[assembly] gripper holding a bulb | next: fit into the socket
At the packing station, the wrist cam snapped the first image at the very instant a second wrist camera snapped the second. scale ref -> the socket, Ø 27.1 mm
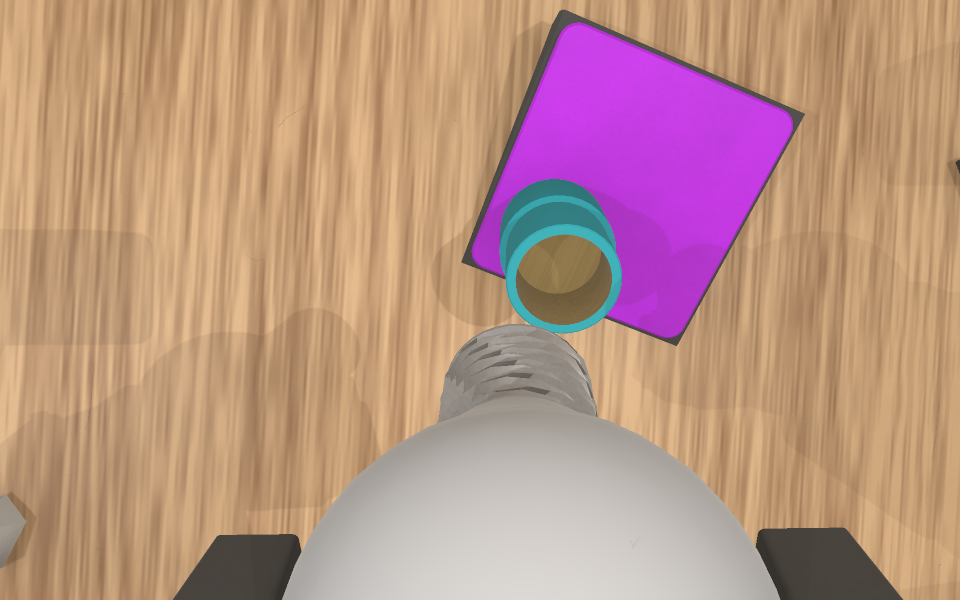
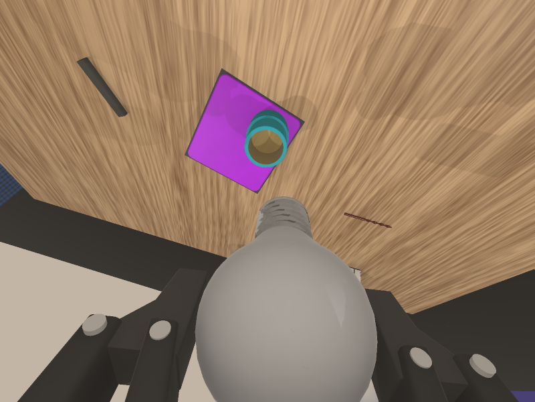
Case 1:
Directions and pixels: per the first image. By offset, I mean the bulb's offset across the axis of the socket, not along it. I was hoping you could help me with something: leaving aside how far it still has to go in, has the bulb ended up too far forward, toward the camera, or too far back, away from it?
forward
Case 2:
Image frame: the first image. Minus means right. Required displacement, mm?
-13.0 mm
